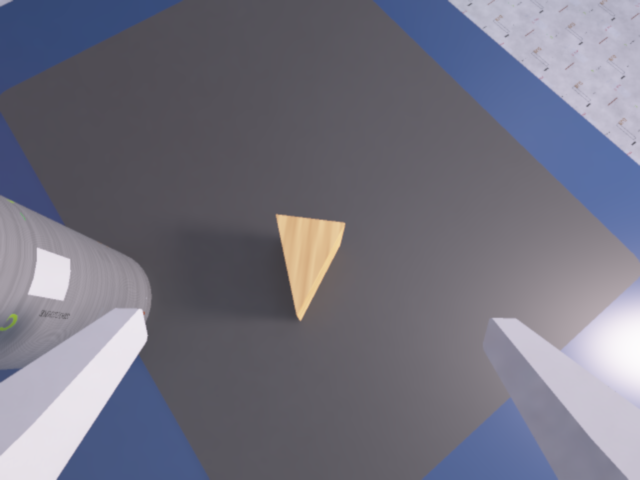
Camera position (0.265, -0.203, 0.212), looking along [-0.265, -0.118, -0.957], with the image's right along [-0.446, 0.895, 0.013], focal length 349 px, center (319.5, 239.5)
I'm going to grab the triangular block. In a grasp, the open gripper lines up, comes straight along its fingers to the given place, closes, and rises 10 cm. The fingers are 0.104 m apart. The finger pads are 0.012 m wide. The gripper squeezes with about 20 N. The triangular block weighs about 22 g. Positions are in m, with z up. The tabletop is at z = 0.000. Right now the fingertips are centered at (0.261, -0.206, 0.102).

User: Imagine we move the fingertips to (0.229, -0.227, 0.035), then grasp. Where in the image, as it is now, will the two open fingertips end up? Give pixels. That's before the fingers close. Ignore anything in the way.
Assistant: (205, 257) and (405, 262)

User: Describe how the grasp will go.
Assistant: It's held firmly, and lifts cleanly.

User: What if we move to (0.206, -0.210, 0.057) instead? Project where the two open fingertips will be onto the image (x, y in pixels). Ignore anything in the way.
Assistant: (250, 217) and (470, 223)

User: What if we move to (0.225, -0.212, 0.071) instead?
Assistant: (216, 242) and (464, 248)

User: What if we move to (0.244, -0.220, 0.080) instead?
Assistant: (165, 268) and (437, 275)

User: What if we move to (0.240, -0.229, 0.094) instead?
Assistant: (134, 240) and (431, 248)

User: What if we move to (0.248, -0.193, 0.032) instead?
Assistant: (246, 320) and (452, 325)

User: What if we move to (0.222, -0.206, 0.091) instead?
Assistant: (220, 226) and (506, 234)

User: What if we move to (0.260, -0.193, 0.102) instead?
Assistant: (180, 340) and (525, 349)
